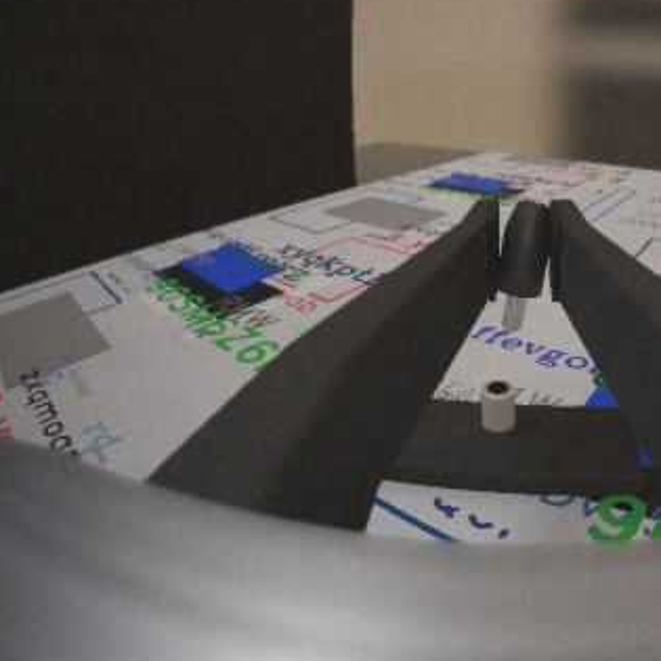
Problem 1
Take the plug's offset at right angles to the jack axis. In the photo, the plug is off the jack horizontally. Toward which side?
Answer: The right side

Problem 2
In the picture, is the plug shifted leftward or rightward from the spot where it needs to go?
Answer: It's shifted rightward.

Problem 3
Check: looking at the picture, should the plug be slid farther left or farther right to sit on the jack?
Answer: Farther left

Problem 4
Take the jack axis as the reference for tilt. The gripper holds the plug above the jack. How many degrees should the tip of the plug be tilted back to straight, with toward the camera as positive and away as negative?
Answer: -7°

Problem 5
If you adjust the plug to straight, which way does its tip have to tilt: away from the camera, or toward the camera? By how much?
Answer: Away from the camera, 7 degrees

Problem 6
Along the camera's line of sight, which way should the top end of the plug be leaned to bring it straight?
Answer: Toward the camera

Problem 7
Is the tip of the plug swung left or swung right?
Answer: It's swung left.

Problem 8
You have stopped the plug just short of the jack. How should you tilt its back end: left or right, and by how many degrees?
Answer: Left, 9°

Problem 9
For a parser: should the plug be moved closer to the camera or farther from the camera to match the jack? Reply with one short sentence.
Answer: It should be moved closer to the camera.

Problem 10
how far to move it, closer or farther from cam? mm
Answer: closer, 5.3 mm

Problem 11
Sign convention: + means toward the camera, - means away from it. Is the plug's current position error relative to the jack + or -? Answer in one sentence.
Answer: The error is -.
